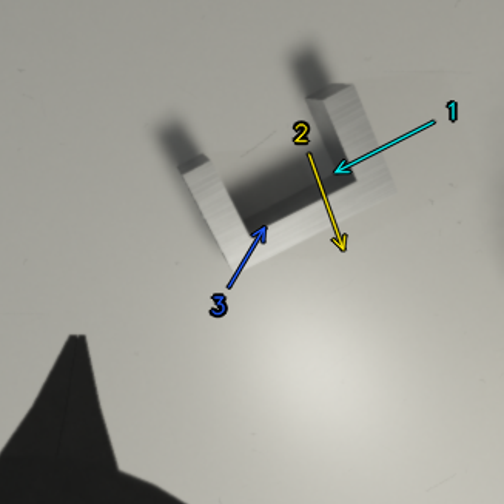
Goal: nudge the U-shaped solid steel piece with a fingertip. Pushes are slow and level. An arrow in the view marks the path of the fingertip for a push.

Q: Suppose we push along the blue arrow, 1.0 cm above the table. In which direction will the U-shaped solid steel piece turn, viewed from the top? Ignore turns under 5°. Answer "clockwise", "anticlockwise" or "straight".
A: clockwise
